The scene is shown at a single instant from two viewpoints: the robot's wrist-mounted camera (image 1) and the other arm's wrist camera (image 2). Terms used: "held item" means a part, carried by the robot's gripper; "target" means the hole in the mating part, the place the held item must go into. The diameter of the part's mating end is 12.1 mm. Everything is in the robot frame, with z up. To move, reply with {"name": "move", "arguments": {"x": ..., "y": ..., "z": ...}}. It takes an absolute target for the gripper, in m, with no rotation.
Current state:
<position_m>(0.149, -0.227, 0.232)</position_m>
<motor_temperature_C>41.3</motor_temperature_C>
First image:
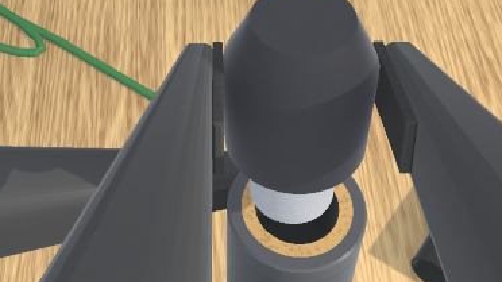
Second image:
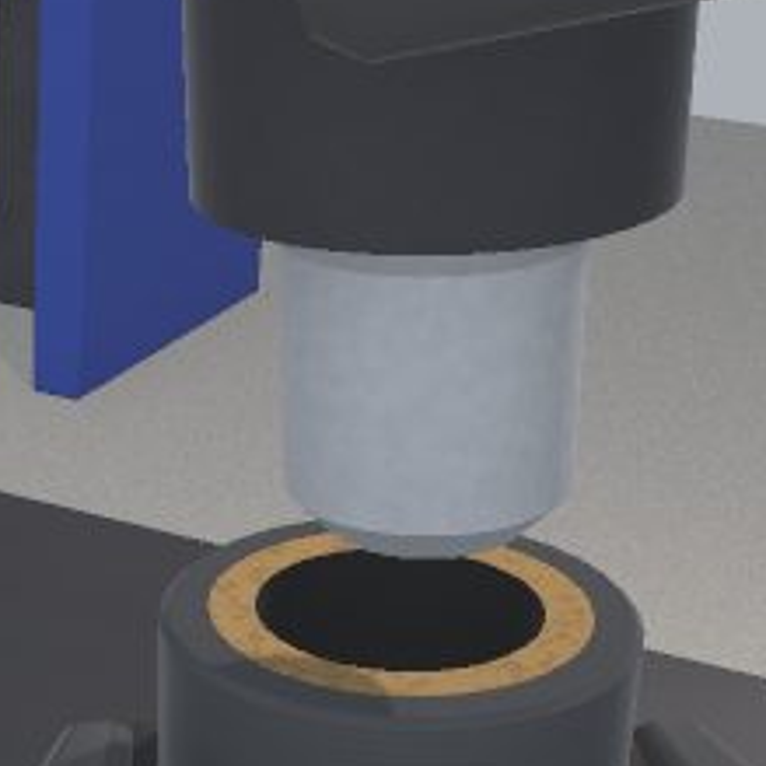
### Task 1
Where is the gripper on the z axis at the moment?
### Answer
0.232
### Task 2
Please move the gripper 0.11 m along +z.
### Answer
{"name": "move", "arguments": {"x": 0.149, "y": -0.227, "z": 0.342}}
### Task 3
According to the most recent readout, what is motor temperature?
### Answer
41.3 C
